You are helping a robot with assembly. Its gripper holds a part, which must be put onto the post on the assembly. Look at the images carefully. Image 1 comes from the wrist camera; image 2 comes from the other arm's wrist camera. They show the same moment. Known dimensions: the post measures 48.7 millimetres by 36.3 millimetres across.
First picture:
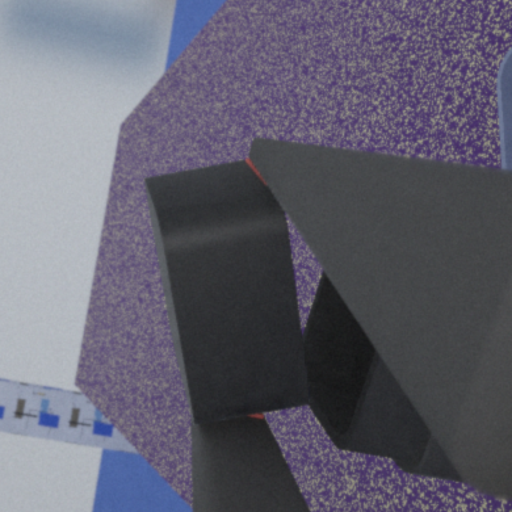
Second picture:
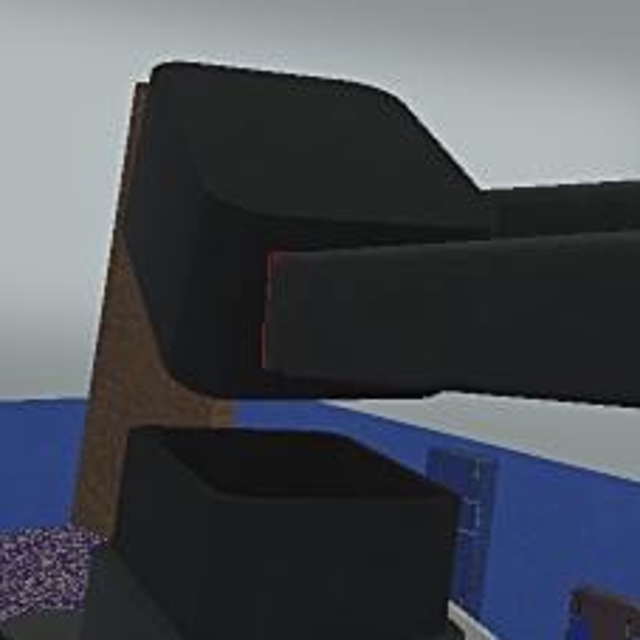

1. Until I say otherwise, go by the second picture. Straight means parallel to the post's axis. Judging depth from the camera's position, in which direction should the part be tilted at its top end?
Away from the camera's position
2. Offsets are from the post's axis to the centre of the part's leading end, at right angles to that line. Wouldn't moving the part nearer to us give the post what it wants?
Yes
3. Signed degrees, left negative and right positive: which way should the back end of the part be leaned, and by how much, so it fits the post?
-5°
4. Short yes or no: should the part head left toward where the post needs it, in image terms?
No
